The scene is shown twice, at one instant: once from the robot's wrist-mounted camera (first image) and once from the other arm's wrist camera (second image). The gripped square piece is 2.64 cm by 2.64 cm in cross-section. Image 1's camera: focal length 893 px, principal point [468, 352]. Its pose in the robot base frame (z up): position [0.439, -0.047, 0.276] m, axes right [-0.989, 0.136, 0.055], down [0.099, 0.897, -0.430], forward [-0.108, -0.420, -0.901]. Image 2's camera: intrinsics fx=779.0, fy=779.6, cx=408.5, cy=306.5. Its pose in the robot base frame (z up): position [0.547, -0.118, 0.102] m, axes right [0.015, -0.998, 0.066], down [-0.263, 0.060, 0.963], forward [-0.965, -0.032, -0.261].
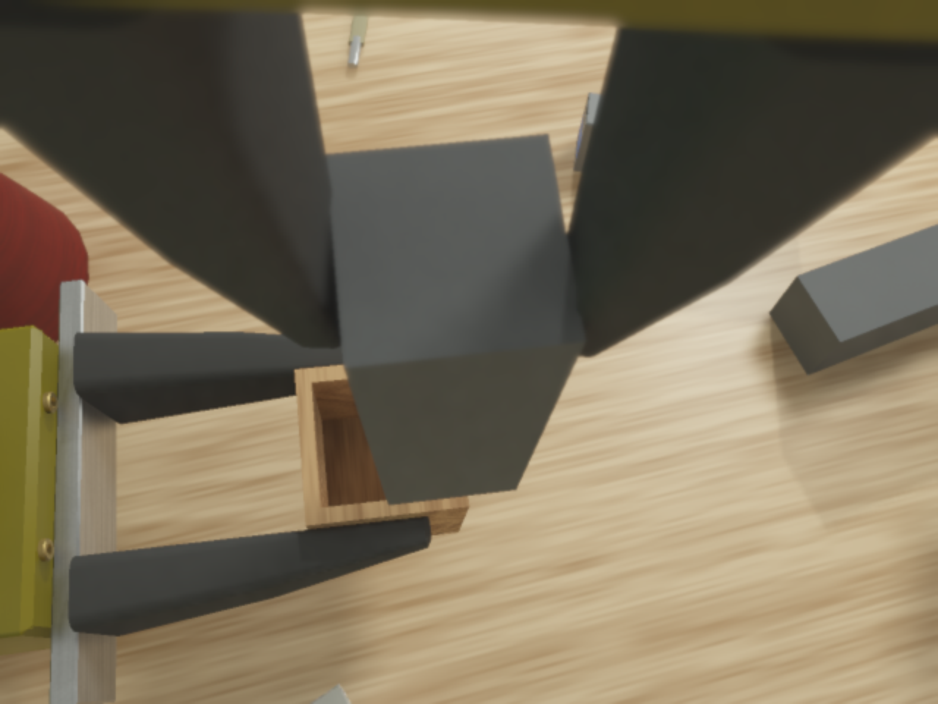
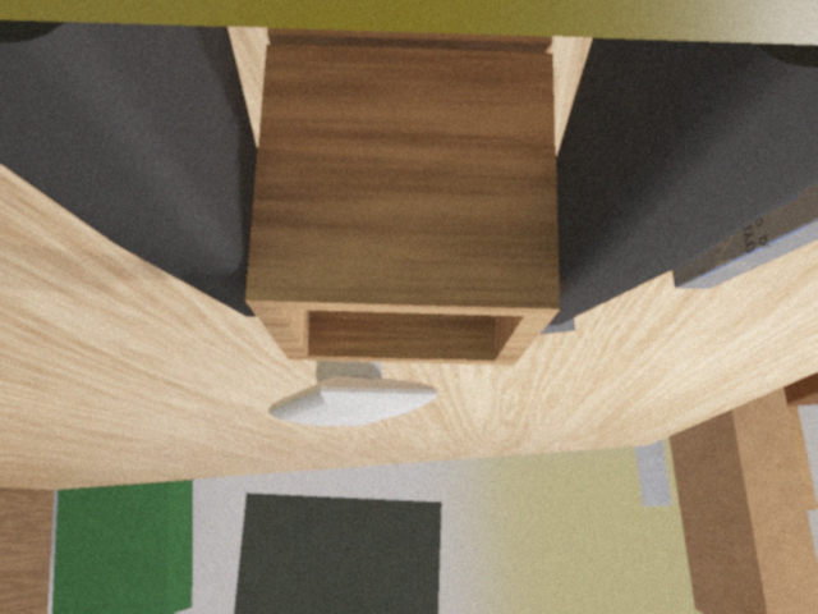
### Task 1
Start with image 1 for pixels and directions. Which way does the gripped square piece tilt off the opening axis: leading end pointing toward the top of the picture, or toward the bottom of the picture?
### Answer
Up
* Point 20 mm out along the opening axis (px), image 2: [397, 483]
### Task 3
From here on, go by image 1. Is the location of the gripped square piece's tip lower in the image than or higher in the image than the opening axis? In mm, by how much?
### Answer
Lower, 5.5 mm
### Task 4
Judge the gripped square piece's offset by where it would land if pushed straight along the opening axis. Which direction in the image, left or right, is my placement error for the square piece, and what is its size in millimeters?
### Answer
Right, 14.0 mm
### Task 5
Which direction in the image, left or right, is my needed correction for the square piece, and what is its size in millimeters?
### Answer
Left, 14.0 mm
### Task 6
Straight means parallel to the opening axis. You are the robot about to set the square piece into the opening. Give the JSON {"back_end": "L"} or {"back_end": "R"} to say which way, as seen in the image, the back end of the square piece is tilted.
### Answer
{"back_end": "L"}
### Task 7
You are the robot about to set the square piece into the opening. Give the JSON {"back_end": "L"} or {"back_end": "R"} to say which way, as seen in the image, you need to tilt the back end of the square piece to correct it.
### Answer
{"back_end": "R"}
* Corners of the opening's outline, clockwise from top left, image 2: [280, 309], [524, 315], [494, 361], [307, 356]
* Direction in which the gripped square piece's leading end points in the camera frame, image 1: [-0.03, 0.32, 0.95]
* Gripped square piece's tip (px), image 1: [445, 435]
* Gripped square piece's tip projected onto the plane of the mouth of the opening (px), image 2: [355, 355]
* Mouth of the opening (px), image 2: [401, 338]
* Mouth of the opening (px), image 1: [380, 436]
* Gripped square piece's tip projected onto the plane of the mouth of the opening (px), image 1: [440, 460]
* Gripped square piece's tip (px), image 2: [349, 502]
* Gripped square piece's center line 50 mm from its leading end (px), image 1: [447, 360]
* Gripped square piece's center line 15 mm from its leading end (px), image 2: [342, 609]
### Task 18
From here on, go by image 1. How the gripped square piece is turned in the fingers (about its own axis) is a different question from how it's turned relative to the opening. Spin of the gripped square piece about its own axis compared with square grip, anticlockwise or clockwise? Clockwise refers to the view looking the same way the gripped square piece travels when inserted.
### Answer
Anticlockwise
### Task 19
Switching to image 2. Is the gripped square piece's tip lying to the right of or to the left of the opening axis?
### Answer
Left
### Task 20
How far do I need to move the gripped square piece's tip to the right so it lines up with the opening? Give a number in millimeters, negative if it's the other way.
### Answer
6.8
